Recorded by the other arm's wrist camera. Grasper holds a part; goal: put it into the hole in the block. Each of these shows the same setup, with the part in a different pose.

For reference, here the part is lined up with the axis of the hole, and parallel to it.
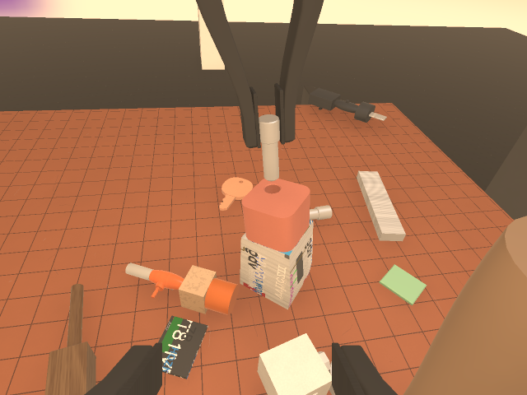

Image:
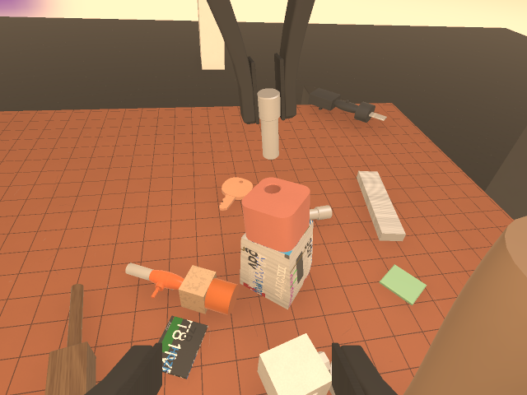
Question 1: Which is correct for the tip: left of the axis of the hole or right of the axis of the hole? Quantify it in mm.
Right, 0.3 mm
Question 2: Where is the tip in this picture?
(271, 156)
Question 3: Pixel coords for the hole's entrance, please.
(272, 188)
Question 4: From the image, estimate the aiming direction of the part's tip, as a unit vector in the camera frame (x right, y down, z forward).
[0.05, 0.73, 0.68]

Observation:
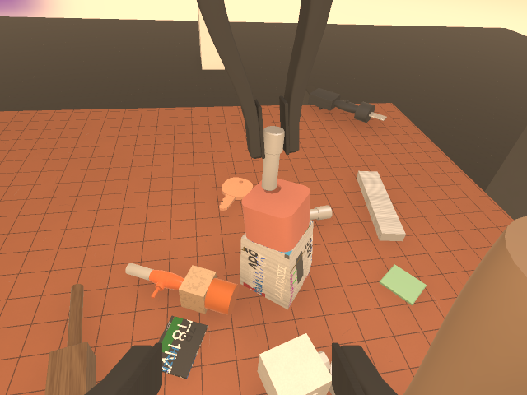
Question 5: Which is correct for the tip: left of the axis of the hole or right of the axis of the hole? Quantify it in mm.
Left, 2.1 mm
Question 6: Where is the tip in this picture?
(268, 187)
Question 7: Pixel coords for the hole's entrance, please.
(272, 188)
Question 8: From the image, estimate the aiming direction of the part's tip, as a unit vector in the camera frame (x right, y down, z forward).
[-0.07, 0.82, 0.57]

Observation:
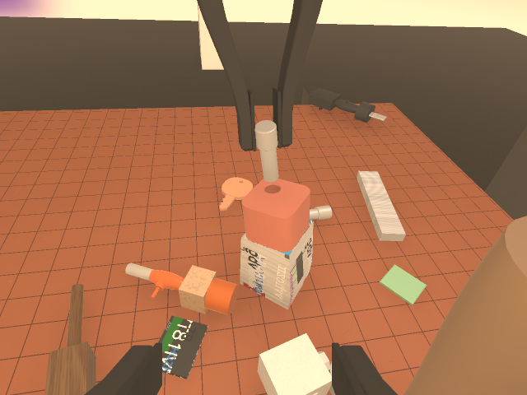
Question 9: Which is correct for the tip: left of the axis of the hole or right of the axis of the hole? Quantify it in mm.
Left, 0.3 mm
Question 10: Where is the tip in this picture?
(271, 178)
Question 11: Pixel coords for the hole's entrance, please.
(272, 188)
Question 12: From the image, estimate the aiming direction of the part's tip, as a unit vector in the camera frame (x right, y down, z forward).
[0.10, 0.68, 0.73]

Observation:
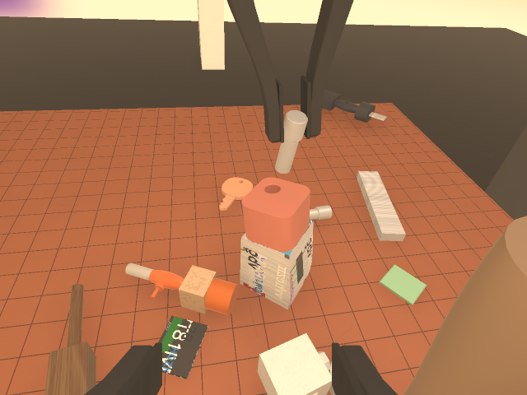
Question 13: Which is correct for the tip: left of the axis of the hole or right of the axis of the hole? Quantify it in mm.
Right, 6.2 mm
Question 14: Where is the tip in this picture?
(282, 169)
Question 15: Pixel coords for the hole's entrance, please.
(272, 188)
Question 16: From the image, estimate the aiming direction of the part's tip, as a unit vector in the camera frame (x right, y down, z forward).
[-0.16, 0.66, 0.74]

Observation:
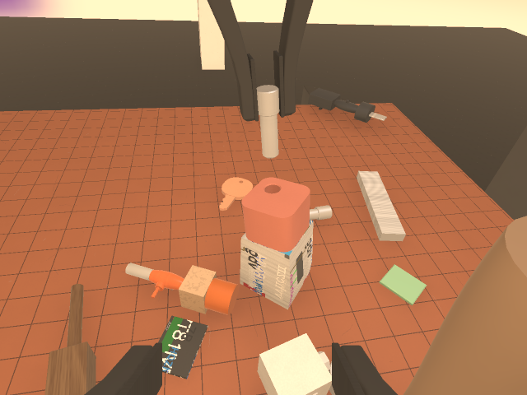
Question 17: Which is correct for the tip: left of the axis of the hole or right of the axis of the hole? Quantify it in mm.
Right, 0.1 mm
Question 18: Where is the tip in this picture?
(270, 155)
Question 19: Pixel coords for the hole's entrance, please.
(272, 188)
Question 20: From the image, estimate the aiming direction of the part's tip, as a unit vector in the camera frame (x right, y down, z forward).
[0.06, 0.80, 0.59]

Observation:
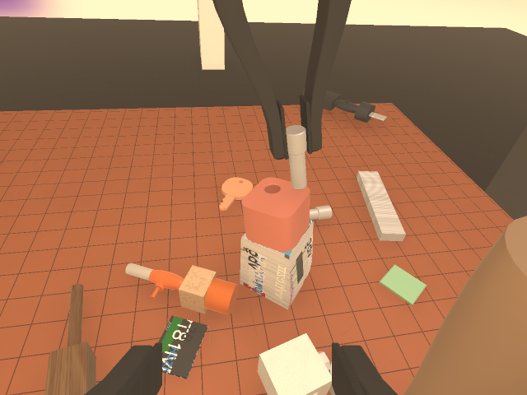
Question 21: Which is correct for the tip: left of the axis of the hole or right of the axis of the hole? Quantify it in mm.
Right, 15.9 mm
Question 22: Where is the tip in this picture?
(299, 186)
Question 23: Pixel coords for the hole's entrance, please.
(272, 188)
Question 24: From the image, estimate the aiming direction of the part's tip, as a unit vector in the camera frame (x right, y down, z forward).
[0.13, 0.78, 0.61]
